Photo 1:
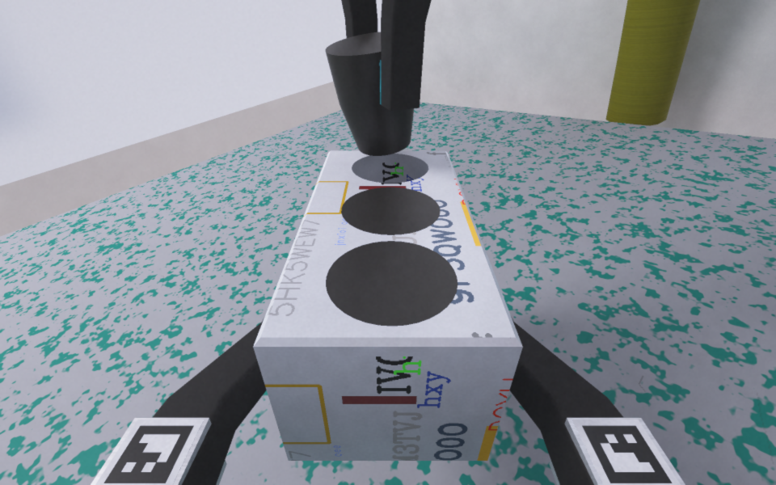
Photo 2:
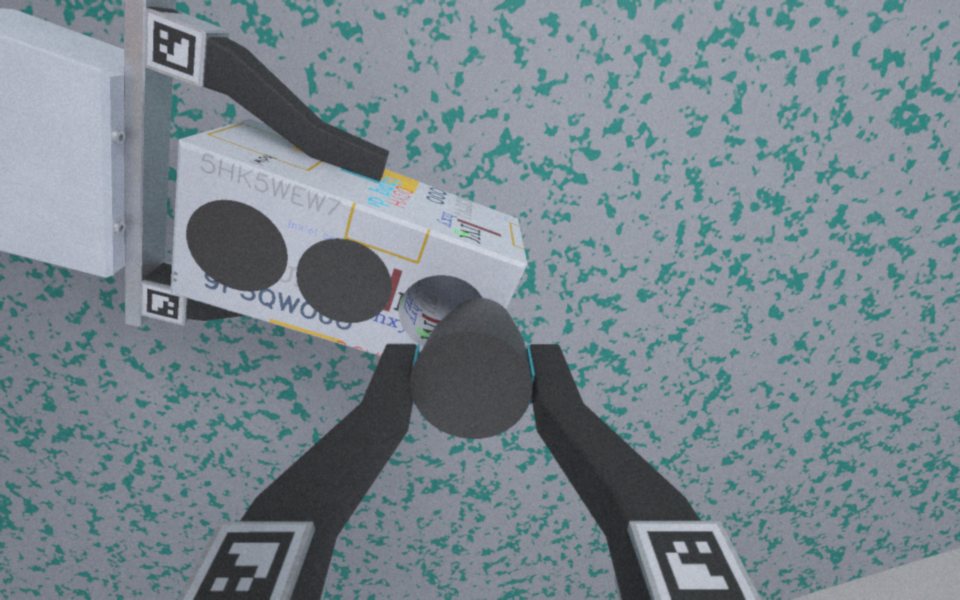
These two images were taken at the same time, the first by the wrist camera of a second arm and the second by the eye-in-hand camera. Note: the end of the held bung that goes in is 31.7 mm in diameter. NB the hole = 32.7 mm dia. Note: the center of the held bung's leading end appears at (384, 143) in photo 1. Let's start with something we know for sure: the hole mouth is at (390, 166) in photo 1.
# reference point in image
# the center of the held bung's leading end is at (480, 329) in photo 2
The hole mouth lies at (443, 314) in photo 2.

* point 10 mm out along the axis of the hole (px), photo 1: (390, 143)
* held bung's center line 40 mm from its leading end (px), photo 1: (369, 44)
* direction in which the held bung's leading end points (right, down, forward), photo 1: [0.13, 0.75, 0.65]
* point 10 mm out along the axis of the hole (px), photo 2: (440, 329)
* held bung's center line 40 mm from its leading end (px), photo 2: (470, 386)
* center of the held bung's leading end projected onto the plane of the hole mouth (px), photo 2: (480, 320)
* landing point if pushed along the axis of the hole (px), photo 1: (384, 155)
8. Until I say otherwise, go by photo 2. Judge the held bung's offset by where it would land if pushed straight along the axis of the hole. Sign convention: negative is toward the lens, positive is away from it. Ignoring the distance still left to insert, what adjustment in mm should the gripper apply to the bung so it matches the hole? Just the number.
-1.3
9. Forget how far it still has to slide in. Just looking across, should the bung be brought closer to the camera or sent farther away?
closer
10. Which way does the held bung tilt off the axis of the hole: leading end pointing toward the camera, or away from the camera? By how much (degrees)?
away, 9 deg
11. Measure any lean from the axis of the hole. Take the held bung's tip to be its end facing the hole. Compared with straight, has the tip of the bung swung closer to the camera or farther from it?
farther
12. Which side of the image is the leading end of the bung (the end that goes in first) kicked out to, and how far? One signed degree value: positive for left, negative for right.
-4°
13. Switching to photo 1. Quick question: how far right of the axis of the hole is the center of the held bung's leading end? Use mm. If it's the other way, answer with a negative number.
-2.6
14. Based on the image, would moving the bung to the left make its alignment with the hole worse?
Yes
